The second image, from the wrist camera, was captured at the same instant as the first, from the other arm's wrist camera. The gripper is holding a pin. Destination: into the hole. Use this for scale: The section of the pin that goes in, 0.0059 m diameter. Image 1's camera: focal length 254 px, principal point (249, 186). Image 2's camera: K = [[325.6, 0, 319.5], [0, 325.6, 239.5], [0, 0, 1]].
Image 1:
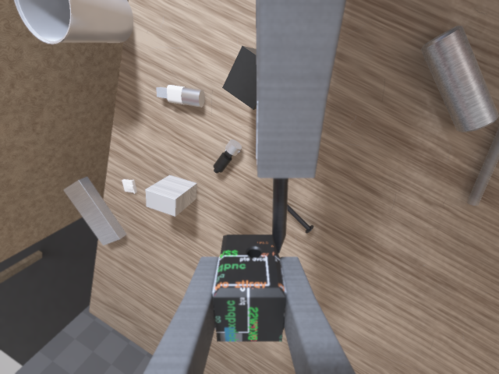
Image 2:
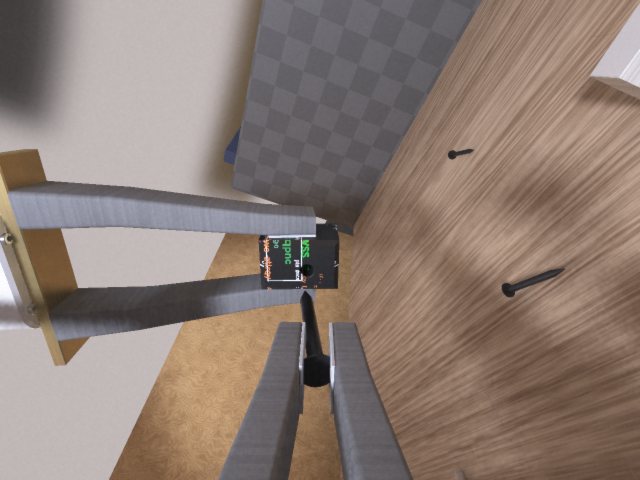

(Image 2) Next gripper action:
Swing the pin's back end 5.3° left, pivoting on its tip. Move the pin 0.7 mm right and 10.3 mm toward the camera. Then guide it straight in.
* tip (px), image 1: (278, 252)
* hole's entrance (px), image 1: (254, 252)
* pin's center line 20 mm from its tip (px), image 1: (279, 209)
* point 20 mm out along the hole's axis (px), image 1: (254, 211)
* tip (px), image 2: (304, 291)
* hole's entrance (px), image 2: (306, 271)
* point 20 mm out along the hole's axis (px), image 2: (306, 293)
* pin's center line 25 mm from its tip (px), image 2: (309, 321)
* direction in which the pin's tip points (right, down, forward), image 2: [-0.12, -0.35, 0.93]
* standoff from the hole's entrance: 0.6 mm
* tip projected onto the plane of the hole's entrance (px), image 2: (304, 290)
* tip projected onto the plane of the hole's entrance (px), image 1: (278, 253)
